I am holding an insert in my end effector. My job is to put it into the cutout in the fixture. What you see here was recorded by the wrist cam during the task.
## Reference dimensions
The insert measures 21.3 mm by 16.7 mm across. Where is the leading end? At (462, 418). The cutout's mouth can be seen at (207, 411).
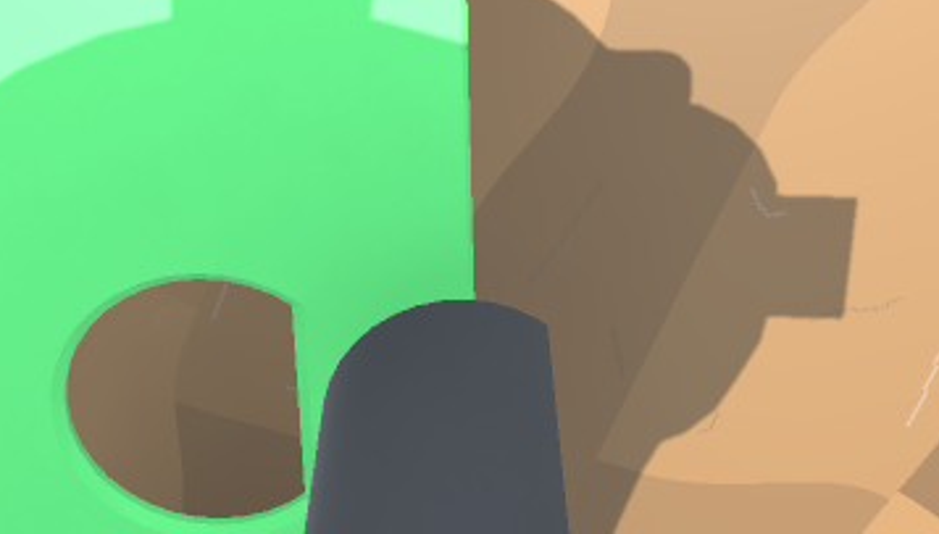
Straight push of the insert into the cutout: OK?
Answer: Not yet. Swing the insert's rear end 4° farther from the camera, pivoting on its leading end. Roll it 3° counterclockwise, as seen from its rear end. Move the insert 0.0201 m left and 0.0084 m farther from the camera. Then guide it straight in.
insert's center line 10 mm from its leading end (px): (462, 499)
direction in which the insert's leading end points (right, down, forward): [0.03, -0.26, 0.97]
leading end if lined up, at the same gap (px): (191, 479)
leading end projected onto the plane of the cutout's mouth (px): (461, 352)
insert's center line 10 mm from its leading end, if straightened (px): (463, 507)
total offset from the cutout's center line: 0.0218 m
